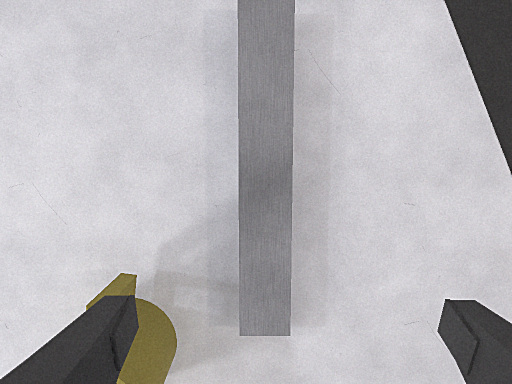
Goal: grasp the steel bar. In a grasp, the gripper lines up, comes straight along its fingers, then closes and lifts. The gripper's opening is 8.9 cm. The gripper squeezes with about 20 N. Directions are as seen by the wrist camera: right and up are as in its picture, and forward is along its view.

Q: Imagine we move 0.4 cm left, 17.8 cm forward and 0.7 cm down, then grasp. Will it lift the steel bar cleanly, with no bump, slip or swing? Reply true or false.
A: false

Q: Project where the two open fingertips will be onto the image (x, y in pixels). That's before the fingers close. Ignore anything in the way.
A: (206, 245) and (320, 246)

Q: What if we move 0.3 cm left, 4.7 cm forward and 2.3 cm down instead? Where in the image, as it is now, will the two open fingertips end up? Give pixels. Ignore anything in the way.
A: (167, 328) and (378, 331)

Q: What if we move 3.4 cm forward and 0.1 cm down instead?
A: (165, 285) and (396, 288)

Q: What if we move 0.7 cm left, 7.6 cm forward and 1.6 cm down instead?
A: (172, 293) and (350, 295)

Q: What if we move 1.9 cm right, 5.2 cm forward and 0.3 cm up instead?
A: (219, 265) and (424, 268)

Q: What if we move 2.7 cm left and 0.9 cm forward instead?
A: (63, 301) and (342, 304)

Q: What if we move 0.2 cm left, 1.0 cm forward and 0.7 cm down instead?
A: (142, 321) and (419, 325)
